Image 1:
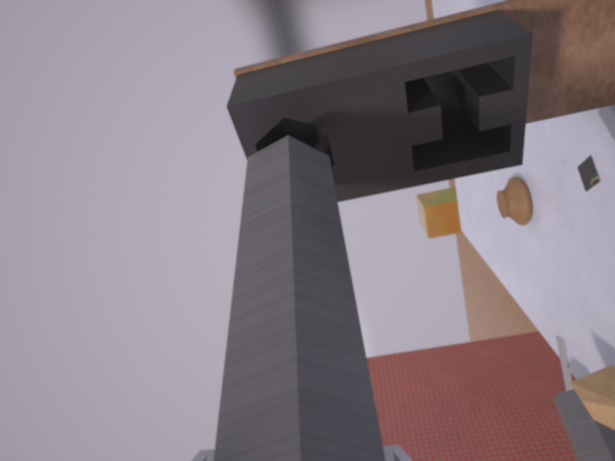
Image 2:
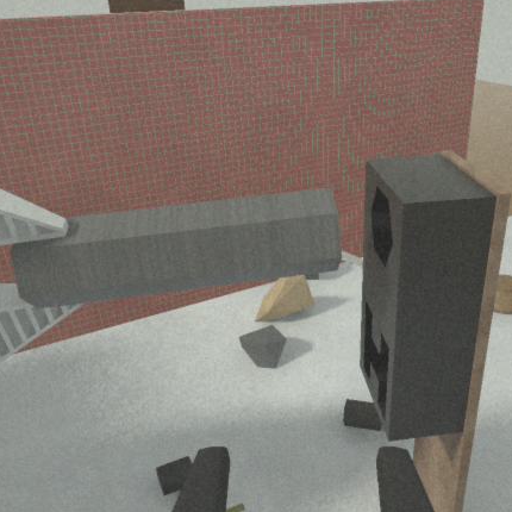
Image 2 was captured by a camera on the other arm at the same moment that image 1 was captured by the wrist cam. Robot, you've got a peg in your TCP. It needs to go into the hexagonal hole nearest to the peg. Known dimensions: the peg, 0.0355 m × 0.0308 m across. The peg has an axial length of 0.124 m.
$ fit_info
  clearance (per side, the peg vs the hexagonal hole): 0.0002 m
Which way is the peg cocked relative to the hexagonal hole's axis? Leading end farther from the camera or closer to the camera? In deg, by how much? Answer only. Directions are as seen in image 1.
Farther, 1°
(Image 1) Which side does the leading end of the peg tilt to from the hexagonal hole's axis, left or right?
Left
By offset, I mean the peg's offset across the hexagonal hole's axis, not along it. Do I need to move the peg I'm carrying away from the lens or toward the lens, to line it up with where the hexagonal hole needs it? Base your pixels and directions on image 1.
I need to move it away from the lens.
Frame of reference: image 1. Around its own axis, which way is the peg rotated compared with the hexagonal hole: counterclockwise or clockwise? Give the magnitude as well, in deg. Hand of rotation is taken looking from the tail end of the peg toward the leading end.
Clockwise, 14°
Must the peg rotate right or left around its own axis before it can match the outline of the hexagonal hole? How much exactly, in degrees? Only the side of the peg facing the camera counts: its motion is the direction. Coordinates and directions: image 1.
Left, 14°
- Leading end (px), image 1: [289, 176]
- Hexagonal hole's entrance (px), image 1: [295, 154]
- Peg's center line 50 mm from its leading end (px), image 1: [292, 265]
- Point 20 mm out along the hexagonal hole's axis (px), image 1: [294, 180]
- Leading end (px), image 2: [333, 229]
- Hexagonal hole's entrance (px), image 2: [381, 226]
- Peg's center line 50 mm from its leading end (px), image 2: [214, 244]
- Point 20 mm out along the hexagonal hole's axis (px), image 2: [335, 230]
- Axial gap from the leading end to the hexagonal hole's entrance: 21.5 mm
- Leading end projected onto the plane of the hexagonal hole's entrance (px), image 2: [383, 225]
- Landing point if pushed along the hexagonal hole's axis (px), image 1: [290, 149]
